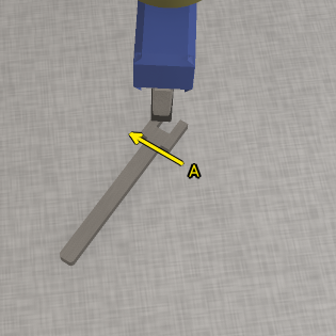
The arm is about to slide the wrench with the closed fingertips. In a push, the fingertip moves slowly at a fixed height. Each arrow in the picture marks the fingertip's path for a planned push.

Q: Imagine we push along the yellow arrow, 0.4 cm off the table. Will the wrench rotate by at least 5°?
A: Yes
